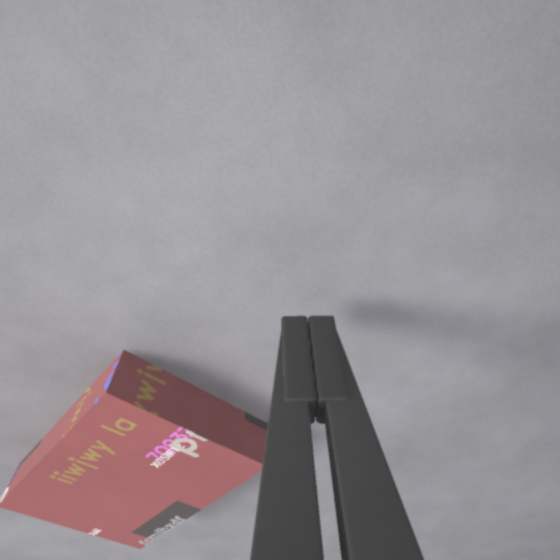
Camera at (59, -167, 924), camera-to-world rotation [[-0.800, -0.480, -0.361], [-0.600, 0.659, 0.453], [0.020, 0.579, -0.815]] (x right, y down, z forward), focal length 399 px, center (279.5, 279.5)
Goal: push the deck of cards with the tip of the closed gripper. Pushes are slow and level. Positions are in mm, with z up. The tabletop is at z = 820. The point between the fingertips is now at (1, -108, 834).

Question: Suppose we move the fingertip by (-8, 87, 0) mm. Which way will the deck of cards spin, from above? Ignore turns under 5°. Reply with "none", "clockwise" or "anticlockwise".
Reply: clockwise

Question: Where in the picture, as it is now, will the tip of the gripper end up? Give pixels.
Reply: (187, 464)

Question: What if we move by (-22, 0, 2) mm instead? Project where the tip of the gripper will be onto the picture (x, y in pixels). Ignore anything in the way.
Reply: (360, 362)
